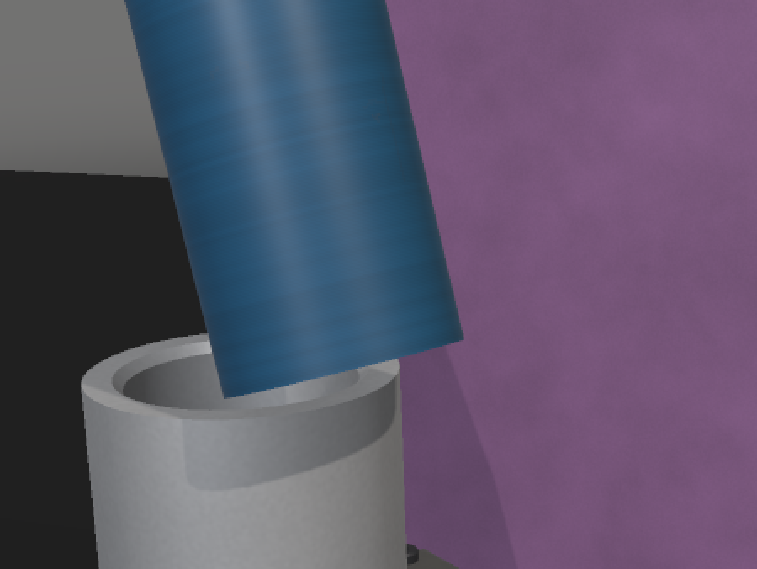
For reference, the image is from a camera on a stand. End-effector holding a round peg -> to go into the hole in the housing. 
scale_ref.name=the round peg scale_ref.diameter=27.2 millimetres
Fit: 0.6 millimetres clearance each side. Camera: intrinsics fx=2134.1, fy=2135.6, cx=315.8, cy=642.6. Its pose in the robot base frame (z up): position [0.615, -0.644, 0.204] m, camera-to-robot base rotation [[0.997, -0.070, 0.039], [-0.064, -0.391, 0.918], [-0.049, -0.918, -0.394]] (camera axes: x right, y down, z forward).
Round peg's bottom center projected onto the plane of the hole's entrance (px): (345, 414)

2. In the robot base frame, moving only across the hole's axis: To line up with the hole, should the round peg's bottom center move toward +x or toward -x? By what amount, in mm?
-x, 11.0 mm

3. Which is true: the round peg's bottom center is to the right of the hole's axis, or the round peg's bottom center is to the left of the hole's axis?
Right

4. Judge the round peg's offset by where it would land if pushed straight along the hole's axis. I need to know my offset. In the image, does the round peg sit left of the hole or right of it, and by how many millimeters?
Right of it, 11.8 mm

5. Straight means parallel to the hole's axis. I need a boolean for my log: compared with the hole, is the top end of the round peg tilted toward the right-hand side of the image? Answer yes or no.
no

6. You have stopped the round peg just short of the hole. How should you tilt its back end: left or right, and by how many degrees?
Right, 11°

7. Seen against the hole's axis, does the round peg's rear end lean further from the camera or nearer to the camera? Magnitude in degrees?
Further, 15 degrees

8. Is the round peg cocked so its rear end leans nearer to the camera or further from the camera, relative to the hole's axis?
Further

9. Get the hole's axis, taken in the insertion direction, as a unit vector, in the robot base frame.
[0.00, 0.00, -1.00]
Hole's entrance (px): (240, 371)
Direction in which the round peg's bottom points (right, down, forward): [0.24, 0.96, 0.14]

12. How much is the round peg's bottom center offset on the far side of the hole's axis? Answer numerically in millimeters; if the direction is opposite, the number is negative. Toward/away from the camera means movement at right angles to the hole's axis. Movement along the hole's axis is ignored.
-19.6

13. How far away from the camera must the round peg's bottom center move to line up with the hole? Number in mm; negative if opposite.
+19.6
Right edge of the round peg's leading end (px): (463, 339)
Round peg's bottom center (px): (343, 368)

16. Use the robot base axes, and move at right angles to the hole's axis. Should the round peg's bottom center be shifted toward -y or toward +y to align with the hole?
+y

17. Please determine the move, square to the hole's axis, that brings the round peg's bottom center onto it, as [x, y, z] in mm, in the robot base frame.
[-11.0, 20.0, 0.0]
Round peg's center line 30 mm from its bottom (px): (278, 96)
